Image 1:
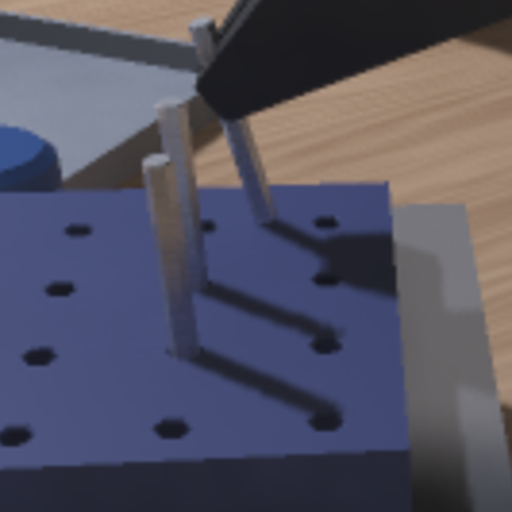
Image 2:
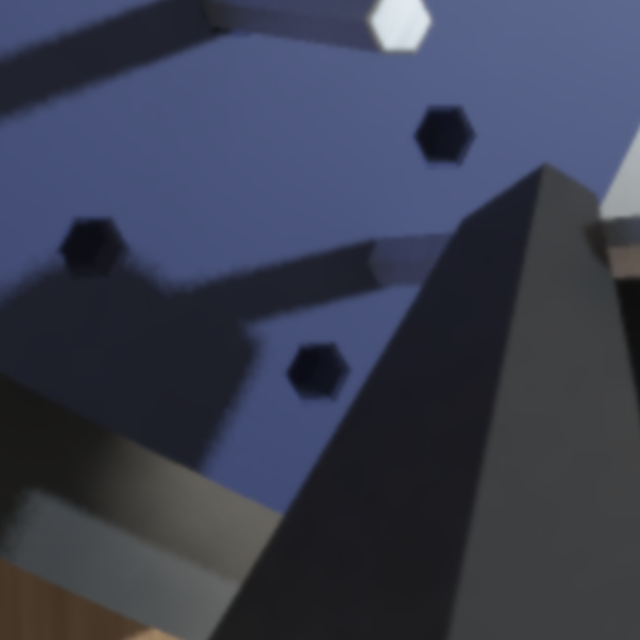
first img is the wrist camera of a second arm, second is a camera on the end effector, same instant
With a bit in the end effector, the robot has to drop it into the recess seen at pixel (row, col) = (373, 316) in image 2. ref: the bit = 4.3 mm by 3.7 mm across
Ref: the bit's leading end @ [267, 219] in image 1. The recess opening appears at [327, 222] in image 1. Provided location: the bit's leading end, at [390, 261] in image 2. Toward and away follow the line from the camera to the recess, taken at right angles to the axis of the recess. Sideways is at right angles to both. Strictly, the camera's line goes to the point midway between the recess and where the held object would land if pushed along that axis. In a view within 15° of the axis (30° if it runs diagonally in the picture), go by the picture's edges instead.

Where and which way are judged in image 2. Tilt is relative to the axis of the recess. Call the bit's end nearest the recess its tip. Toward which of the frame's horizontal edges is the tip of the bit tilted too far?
Toward the bottom edge
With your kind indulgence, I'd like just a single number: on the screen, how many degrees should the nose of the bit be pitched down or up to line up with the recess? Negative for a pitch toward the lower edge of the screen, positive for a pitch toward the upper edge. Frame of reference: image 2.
+11.9°
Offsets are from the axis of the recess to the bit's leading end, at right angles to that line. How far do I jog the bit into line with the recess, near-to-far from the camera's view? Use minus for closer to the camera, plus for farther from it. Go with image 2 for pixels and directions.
-1.1 mm
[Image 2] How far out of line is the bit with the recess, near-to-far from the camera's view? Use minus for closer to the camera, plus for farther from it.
+1.1 mm
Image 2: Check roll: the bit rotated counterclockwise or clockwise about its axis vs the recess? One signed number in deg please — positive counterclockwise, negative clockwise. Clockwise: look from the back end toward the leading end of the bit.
-0.3
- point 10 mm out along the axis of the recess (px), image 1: [324, 168]
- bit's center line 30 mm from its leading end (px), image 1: [211, 53]
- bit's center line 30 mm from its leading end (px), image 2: [623, 246]
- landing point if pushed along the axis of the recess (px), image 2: [387, 260]
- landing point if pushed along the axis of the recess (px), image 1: [267, 222]
